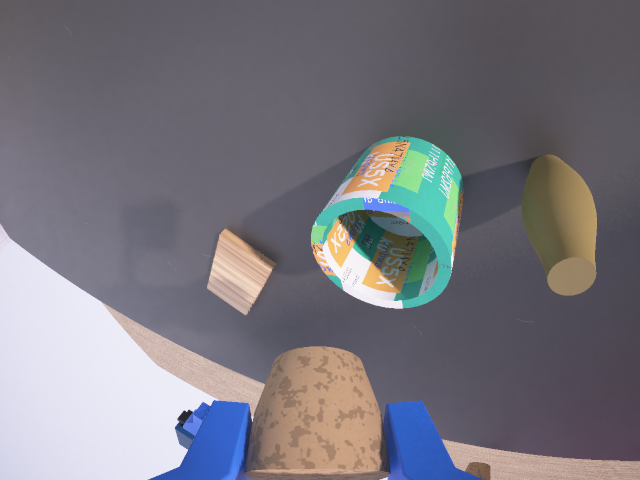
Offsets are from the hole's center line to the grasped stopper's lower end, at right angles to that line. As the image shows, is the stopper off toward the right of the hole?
No
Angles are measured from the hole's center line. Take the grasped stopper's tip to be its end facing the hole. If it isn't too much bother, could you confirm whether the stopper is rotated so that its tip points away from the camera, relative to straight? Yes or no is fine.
Yes
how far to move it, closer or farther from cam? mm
closer, 22 mm
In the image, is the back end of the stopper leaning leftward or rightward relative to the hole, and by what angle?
Rightward, 23°
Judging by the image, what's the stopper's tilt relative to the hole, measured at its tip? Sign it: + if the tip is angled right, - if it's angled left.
-23°
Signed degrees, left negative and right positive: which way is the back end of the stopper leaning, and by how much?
+23°
